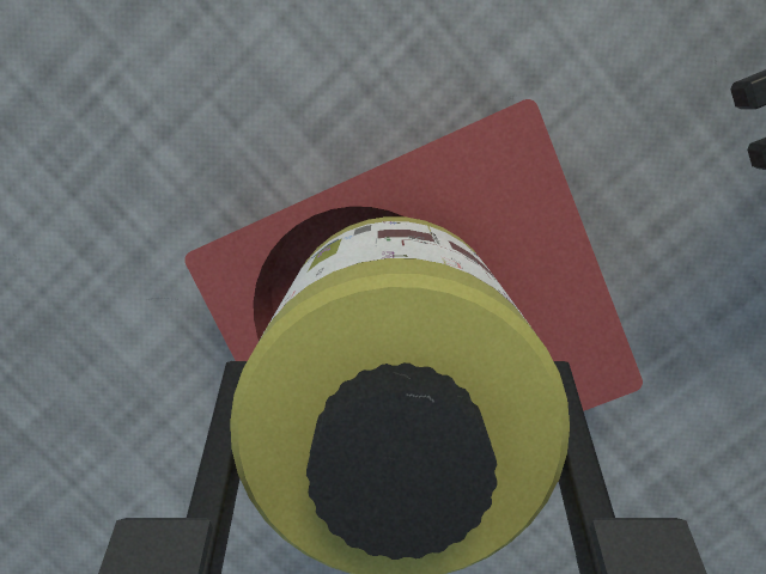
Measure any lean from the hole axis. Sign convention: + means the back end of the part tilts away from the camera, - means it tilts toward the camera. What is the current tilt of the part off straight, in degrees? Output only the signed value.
+2
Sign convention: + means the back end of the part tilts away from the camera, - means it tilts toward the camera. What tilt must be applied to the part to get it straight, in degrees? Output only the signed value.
-2
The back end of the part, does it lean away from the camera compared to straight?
Yes
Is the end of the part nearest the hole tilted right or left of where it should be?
left
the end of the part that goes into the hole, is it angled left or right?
left
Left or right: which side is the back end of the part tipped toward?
Right
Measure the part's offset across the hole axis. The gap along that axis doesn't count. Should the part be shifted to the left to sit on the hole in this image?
Yes
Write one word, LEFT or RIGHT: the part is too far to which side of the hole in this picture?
RIGHT
